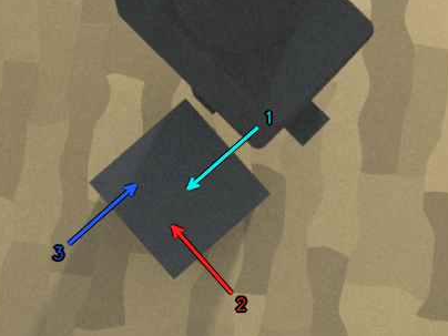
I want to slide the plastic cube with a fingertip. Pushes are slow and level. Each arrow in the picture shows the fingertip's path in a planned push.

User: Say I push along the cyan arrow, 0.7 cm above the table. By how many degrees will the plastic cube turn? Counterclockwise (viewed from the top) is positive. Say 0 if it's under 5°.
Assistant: 0
